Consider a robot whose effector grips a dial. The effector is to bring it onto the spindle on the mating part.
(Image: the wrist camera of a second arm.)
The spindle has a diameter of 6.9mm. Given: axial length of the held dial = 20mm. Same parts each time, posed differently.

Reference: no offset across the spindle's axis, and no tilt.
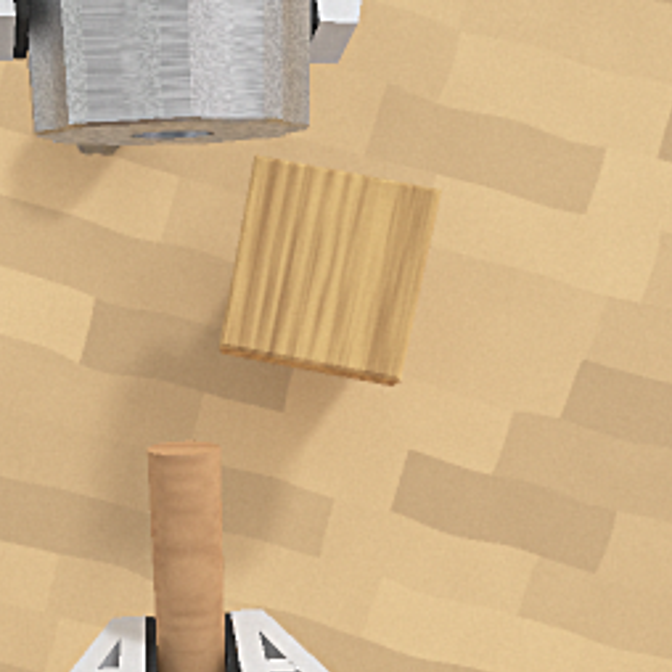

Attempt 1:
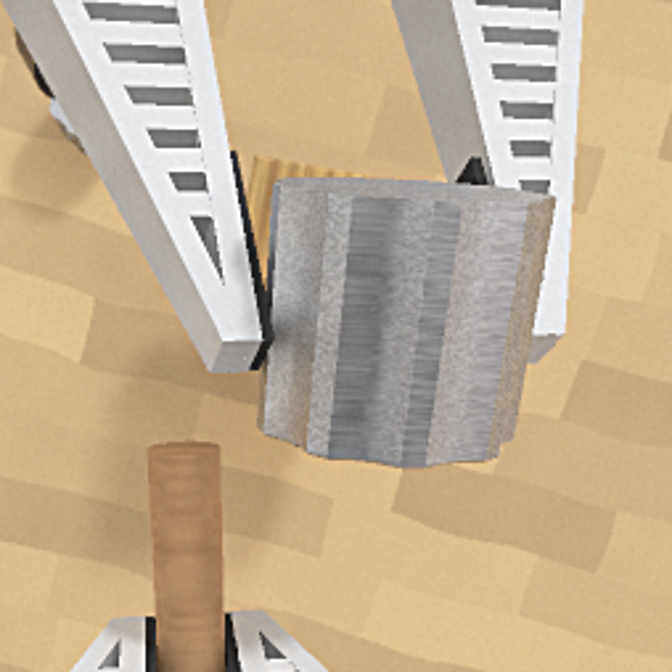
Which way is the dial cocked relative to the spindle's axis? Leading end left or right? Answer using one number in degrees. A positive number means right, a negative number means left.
-4

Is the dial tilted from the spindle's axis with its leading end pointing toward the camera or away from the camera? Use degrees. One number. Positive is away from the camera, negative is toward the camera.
6

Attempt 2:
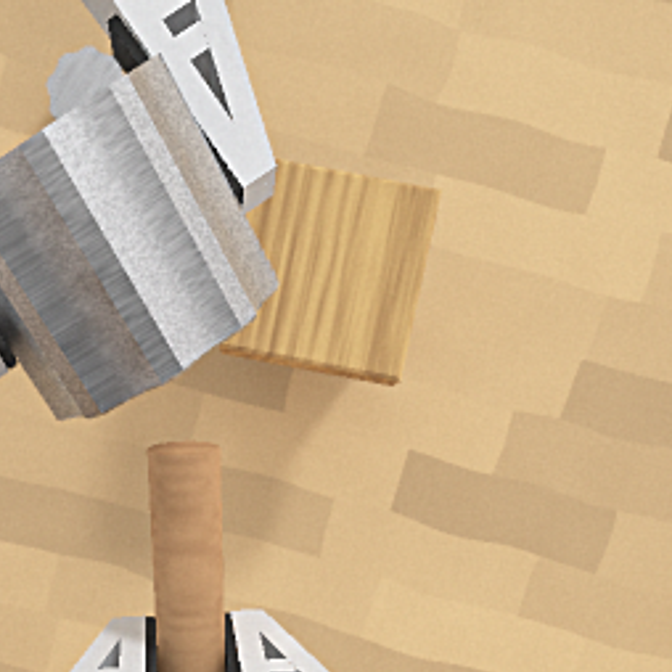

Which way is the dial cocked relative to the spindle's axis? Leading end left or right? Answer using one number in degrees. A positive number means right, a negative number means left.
28

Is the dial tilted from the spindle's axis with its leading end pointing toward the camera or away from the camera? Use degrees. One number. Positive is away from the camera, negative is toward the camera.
8

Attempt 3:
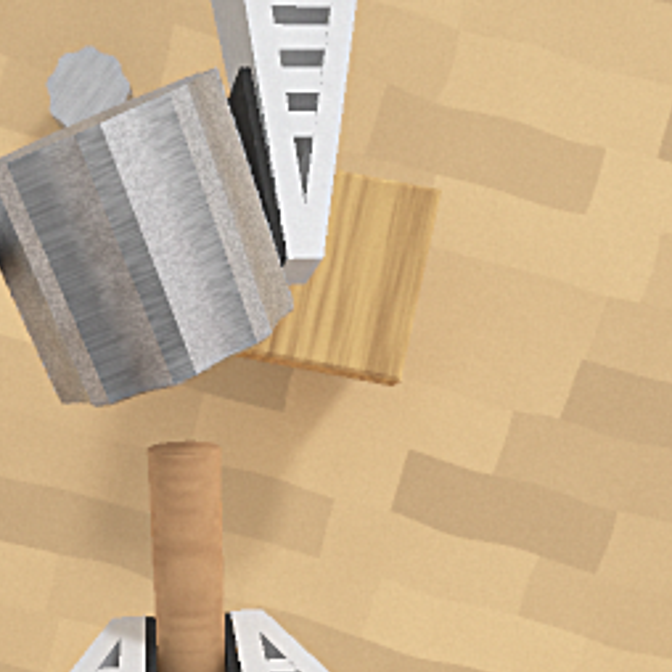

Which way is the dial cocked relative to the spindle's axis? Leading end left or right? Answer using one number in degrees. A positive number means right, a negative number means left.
19

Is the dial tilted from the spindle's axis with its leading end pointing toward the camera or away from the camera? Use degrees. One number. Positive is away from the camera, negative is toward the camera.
8

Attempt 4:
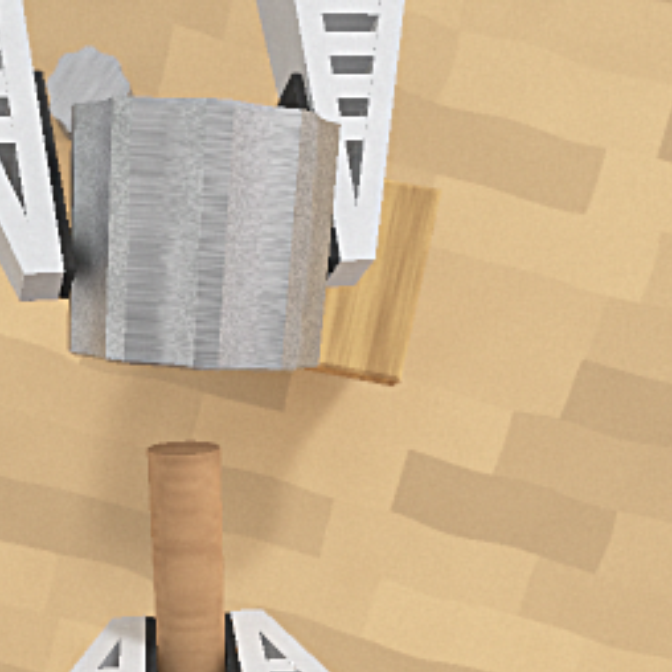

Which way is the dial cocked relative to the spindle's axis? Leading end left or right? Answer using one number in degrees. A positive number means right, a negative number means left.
-5

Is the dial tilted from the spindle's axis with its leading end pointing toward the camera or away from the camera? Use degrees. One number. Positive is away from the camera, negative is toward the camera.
-2

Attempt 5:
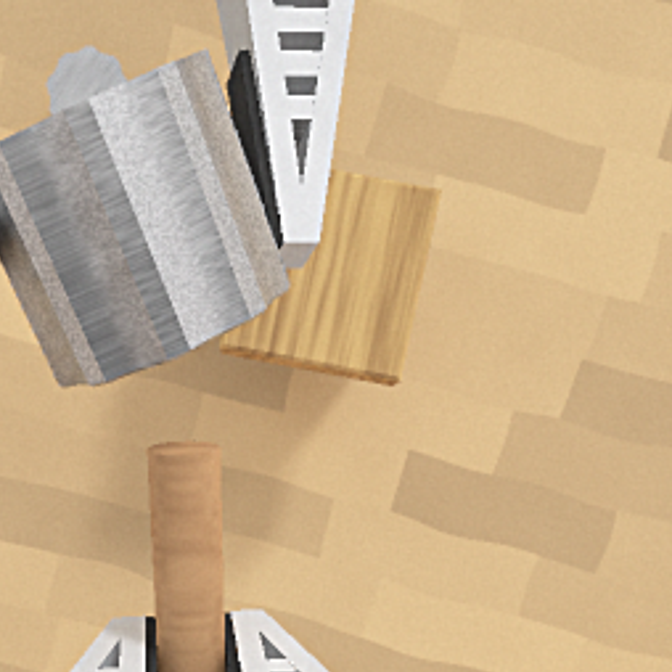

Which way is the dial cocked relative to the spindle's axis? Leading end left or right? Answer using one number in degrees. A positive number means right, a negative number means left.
21

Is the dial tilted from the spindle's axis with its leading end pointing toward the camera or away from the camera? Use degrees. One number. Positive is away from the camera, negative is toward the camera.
6
